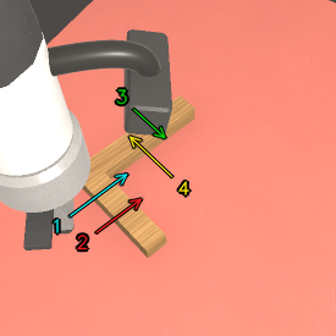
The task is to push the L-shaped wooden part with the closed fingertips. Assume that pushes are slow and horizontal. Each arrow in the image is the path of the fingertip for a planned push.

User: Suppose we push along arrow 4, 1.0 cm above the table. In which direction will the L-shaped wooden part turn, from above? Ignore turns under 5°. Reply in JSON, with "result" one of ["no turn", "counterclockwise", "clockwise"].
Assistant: {"result": "counterclockwise"}
